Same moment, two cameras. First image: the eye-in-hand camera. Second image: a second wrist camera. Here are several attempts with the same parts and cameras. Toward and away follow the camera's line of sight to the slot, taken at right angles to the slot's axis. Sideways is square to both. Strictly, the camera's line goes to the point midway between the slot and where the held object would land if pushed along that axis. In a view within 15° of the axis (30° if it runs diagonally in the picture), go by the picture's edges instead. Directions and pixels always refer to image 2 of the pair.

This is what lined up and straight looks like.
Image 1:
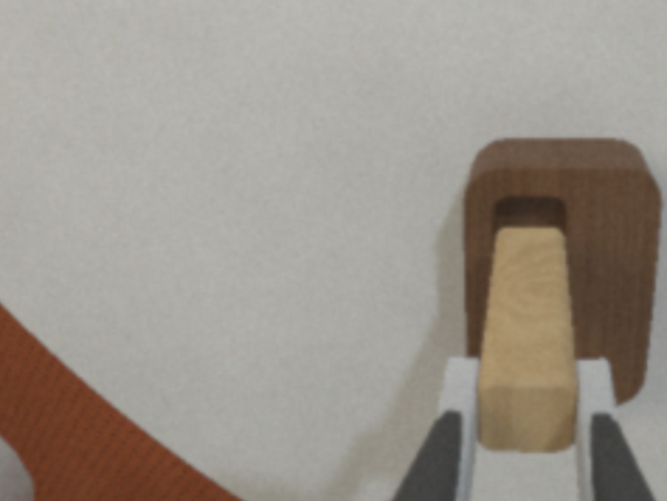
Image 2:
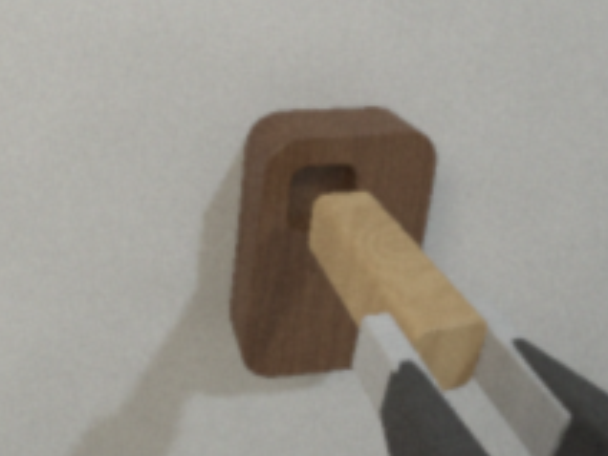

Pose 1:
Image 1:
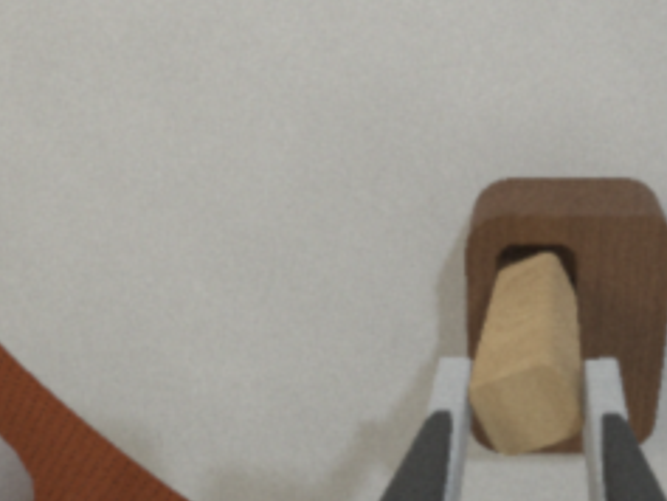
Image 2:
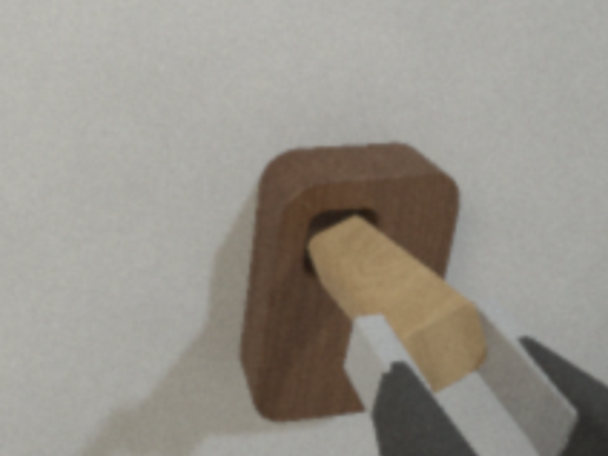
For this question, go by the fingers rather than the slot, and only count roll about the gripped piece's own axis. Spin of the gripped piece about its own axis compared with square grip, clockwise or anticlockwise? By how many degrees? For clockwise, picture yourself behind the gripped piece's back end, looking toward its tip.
Anticlockwise, 24°
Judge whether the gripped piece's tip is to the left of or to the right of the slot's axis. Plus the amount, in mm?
Left, 1 mm
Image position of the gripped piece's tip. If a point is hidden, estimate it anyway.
(342, 252)
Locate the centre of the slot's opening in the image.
(341, 243)
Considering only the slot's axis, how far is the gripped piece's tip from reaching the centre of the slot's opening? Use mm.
2 mm

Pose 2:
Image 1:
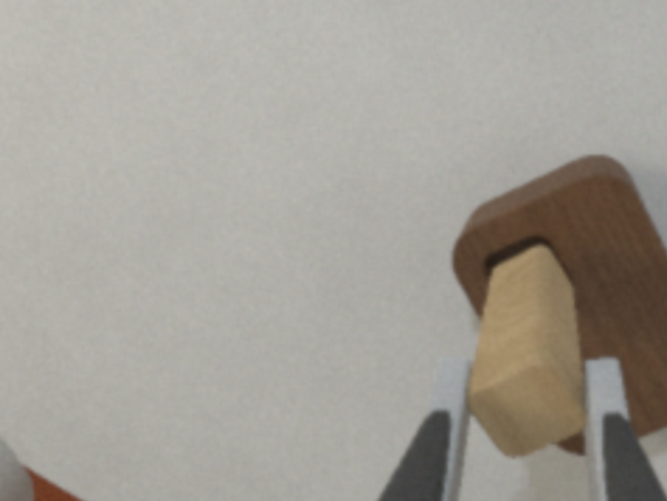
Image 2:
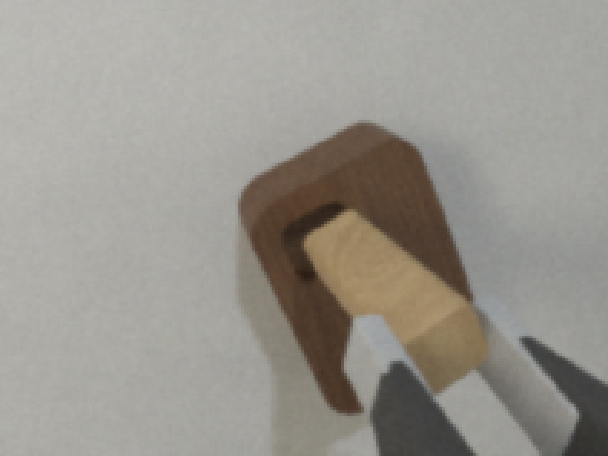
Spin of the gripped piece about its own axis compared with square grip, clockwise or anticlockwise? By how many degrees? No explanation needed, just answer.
Anticlockwise, 31°
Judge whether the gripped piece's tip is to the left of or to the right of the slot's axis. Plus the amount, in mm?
Right, 2 mm
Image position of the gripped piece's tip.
(339, 247)
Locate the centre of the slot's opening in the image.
(323, 242)
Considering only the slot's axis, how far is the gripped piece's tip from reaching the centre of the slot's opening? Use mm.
10 mm

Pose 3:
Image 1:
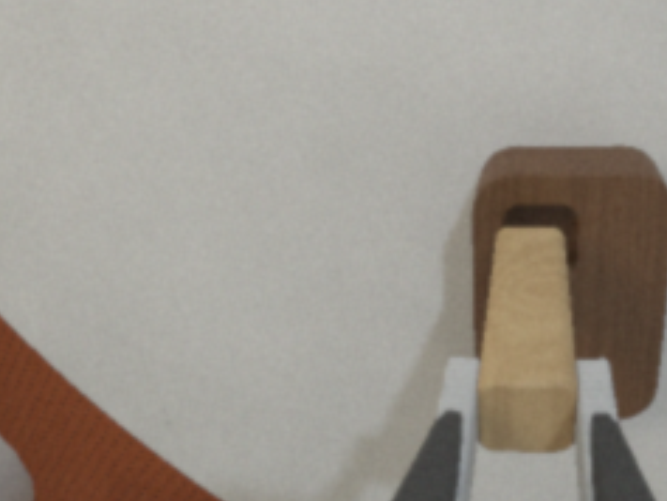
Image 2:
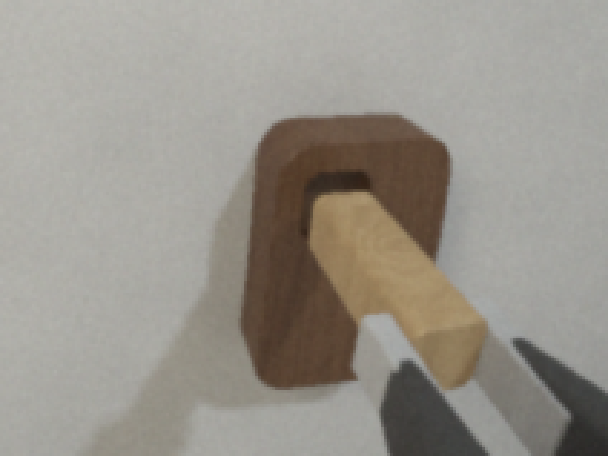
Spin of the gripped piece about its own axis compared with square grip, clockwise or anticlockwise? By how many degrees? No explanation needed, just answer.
0°
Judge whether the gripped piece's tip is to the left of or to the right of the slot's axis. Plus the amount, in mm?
Left, 2 mm
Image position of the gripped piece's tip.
(340, 221)
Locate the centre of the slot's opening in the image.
(337, 206)
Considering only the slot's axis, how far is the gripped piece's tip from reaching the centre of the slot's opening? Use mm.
10 mm

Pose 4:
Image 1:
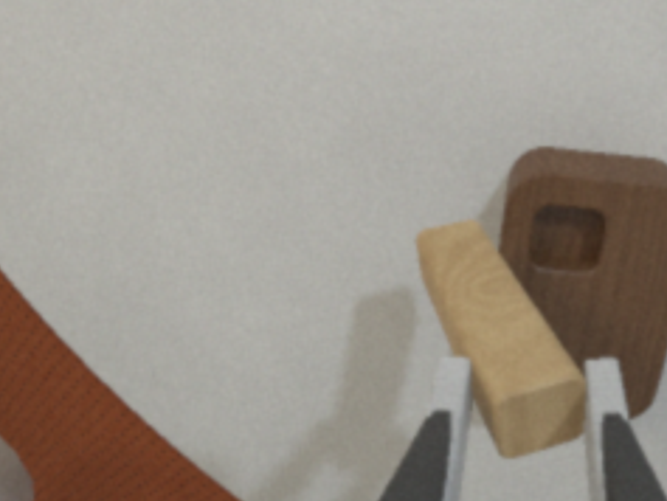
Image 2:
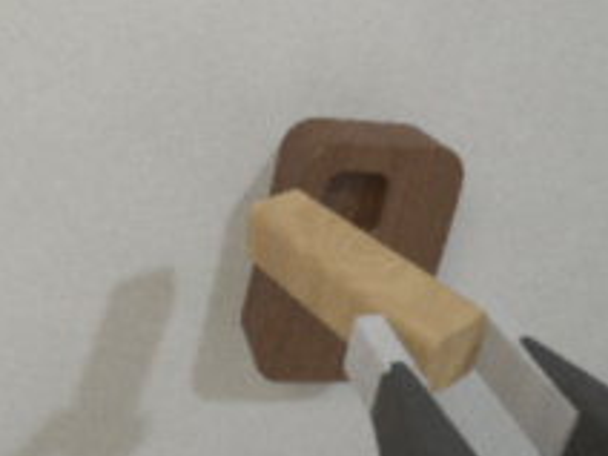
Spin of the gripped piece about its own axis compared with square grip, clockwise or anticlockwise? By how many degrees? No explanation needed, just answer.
Anticlockwise, 5°
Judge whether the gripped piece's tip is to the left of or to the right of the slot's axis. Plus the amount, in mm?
Left, 29 mm
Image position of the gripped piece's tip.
(273, 223)
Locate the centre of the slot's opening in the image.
(354, 205)
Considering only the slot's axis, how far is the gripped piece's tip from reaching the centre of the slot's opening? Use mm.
19 mm
